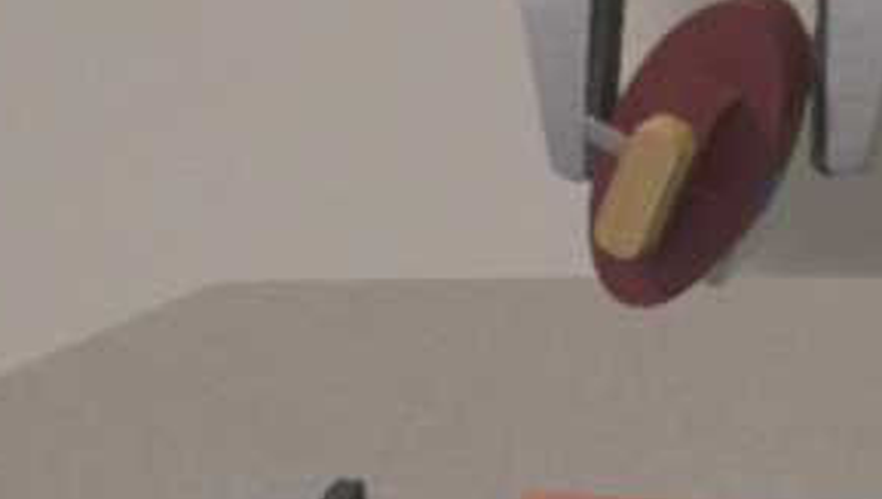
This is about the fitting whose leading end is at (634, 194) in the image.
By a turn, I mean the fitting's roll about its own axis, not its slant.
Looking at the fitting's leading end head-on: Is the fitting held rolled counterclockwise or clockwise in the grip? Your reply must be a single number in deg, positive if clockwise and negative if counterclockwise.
31
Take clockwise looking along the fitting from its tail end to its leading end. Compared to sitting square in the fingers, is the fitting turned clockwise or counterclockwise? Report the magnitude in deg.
Counterclockwise, 31°
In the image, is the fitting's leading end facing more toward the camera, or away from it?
Toward
